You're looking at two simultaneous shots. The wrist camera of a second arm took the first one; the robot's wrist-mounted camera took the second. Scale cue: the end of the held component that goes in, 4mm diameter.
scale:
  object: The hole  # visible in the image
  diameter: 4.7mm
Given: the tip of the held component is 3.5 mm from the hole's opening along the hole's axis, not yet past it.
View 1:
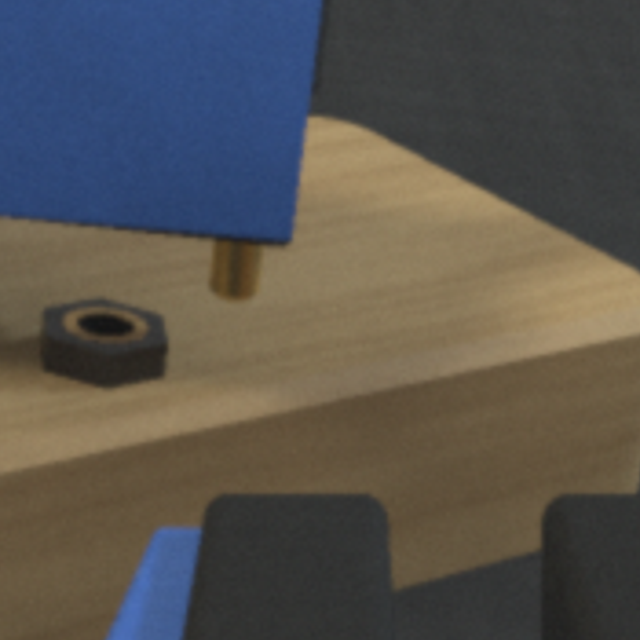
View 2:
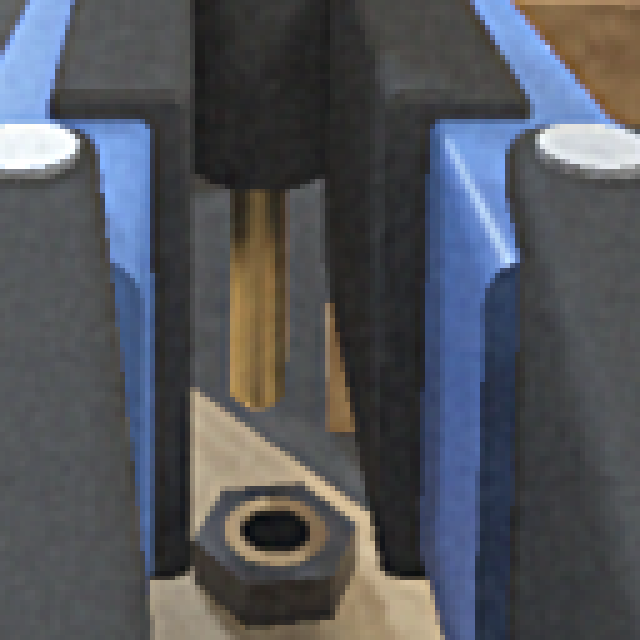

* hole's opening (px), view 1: [105, 325]
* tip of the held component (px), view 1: [232, 295]
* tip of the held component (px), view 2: [257, 397]
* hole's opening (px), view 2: [275, 530]
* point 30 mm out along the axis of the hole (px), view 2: [277, 96]
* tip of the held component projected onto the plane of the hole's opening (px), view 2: [257, 442]
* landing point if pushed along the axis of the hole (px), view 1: [227, 335]
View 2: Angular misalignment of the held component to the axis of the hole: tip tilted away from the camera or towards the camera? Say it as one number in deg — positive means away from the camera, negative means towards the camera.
0
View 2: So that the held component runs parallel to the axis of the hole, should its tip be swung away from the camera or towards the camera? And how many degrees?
0°
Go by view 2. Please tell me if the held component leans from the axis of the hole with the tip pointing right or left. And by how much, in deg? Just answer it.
0°
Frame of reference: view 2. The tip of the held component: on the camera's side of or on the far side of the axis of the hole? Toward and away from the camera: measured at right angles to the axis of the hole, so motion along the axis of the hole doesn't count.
far side
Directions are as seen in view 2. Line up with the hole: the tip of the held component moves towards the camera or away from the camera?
towards
